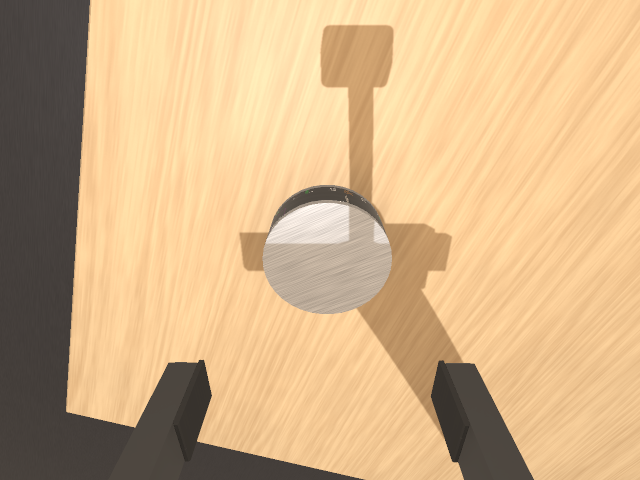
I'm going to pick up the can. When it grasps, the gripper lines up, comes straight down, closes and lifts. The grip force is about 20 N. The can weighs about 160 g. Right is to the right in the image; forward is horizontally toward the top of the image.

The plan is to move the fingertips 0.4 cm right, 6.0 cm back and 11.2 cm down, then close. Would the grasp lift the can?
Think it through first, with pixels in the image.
Open fingertips: (267, 313) and (384, 314)
Their height above the table: 1.7 cm
Way in: clear.
Between the pads: nothing. They close 0.4 cm to the side of it.
Answer: No.
